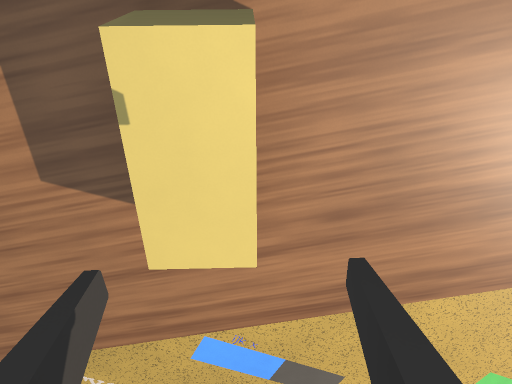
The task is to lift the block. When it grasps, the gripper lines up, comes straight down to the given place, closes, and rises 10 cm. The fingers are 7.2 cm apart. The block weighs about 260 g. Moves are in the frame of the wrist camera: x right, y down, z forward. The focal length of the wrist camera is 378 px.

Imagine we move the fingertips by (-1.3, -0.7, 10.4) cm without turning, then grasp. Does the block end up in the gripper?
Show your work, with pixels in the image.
Open fingertips: (155, 227) and (280, 221)
Their height above the table: 1.3 cm
Way in: clear.
The fingers overlap it by 3.6 cm from their tips.
Width at the pads: 5.2 cm
Once gripped, the pads press on it head-on.
Weight: about 260 g
Center of mass: (198, 144), 5.4 cm horizontally from the middle of where it's gripped
The pads can hold that.
Answer: Yes

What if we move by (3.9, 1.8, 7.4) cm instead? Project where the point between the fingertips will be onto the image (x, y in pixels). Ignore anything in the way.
(316, 278)

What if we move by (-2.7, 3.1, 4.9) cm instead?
(171, 324)
